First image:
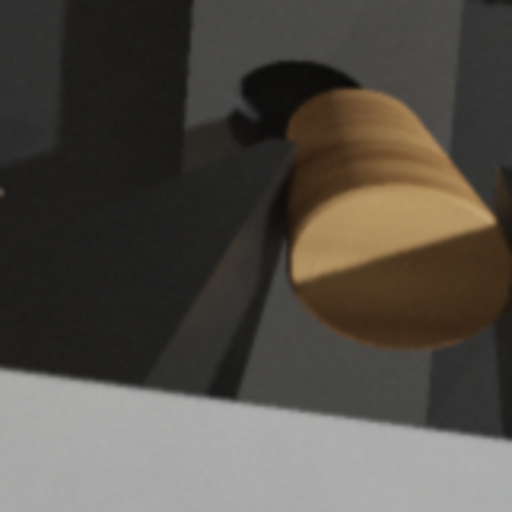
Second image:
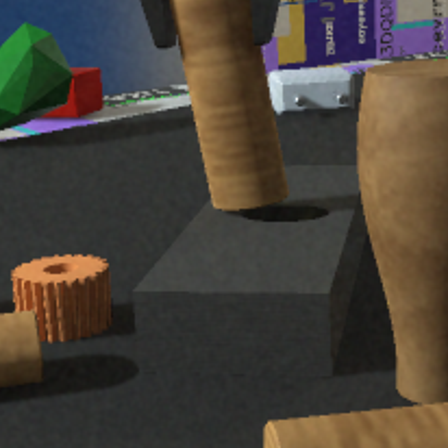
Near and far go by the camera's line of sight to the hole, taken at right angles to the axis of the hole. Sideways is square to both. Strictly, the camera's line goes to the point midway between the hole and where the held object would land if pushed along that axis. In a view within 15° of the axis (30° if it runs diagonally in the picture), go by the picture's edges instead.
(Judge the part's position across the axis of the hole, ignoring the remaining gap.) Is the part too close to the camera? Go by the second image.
No.

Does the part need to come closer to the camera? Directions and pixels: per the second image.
Yes.

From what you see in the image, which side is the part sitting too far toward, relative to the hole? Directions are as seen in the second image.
The left

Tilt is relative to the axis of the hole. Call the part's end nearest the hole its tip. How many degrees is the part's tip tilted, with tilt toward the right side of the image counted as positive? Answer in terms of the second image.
8°

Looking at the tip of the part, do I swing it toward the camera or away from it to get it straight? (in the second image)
Toward

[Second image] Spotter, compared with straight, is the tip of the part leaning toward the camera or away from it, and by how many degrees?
Away from the camera, 5°

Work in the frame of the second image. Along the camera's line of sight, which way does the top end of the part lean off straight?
Toward the camera
